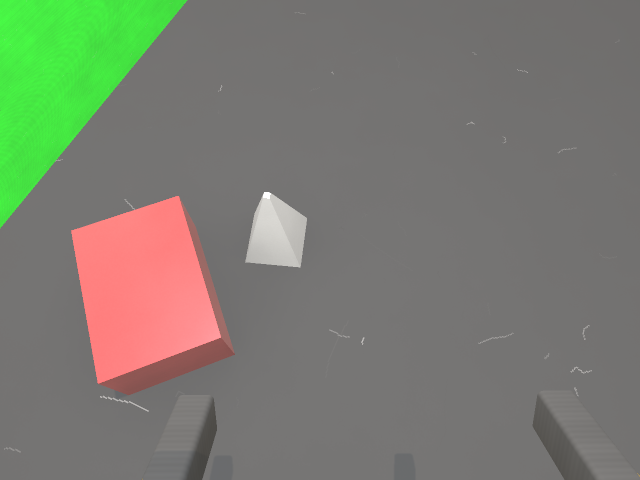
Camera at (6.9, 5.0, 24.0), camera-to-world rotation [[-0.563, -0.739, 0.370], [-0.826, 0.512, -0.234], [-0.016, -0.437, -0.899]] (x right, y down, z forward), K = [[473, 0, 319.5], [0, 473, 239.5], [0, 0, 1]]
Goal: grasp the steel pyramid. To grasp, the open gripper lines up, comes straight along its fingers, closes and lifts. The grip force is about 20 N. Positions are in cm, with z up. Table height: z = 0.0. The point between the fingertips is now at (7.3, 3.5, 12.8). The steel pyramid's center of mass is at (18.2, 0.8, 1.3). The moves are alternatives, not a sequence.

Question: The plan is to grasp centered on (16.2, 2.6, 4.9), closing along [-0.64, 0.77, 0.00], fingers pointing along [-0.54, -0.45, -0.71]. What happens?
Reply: A finger catches its edge, and pushes it aside.

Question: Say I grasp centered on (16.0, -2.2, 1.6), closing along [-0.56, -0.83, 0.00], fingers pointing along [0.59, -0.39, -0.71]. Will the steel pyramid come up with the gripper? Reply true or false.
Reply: false

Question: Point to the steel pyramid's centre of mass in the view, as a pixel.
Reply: (274, 228)

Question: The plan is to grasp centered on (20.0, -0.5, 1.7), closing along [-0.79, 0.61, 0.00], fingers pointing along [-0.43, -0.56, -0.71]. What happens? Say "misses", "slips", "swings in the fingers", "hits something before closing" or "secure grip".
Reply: secure grip

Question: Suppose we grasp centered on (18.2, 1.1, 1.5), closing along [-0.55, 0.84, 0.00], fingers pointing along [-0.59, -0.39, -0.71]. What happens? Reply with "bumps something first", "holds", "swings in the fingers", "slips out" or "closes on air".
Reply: bumps something first

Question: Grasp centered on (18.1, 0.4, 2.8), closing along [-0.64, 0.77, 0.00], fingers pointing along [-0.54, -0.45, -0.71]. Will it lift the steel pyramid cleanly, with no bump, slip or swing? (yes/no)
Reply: yes
